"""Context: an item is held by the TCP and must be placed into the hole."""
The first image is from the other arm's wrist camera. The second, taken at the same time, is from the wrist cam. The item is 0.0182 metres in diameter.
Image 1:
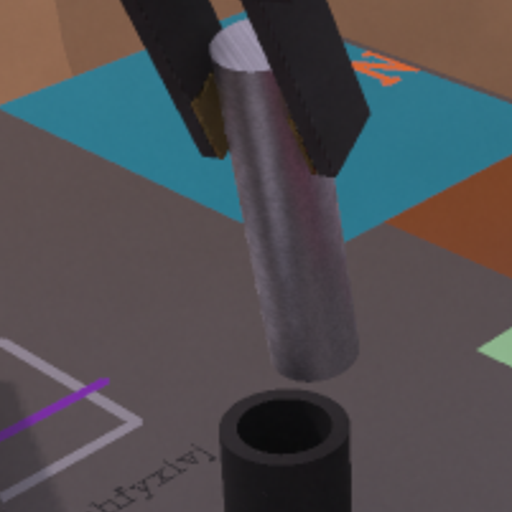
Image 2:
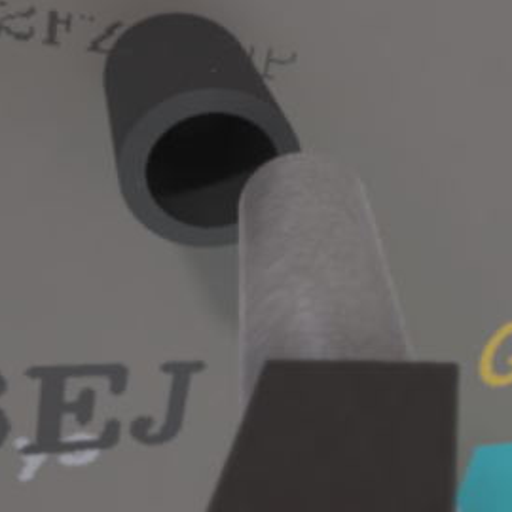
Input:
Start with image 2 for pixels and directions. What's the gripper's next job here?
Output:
Swing the item's back end 9.5° right and 3.8° to the far side, pivoting on its tip. Move the item 9.5 mm left and 4.4 mm to the near side. Then guide it straight in.
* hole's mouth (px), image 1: (284, 425)
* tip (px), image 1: (315, 351)
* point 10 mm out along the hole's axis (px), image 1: (282, 385)
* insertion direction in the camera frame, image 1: [0.00, 0.83, 0.56]
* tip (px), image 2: (304, 209)
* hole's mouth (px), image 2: (215, 172)
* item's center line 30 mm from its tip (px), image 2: (323, 337)
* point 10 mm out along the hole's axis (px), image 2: (226, 203)
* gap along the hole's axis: 12.5 mm
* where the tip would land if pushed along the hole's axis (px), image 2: (284, 171)
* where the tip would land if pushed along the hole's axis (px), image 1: (316, 402)
